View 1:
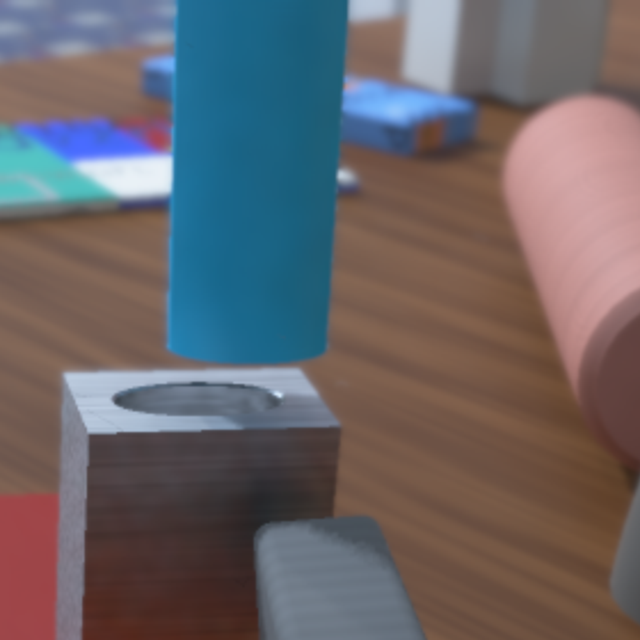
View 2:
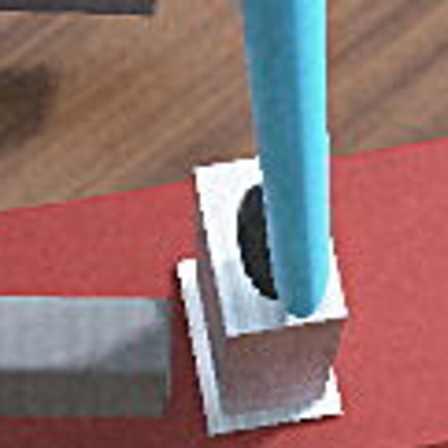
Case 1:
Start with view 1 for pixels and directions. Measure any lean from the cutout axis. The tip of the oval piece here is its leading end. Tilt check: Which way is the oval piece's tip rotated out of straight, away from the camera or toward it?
The tip is rotated 6° away from the camera.
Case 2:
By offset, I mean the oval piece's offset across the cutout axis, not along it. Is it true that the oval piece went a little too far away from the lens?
Yes
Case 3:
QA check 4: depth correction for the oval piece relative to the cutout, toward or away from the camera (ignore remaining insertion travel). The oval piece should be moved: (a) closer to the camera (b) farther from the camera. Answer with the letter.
a
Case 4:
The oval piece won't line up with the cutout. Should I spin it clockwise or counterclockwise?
Spin it 11° counterclockwise.
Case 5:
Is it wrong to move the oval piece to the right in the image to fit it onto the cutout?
Yes
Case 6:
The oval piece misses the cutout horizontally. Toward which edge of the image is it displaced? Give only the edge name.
right
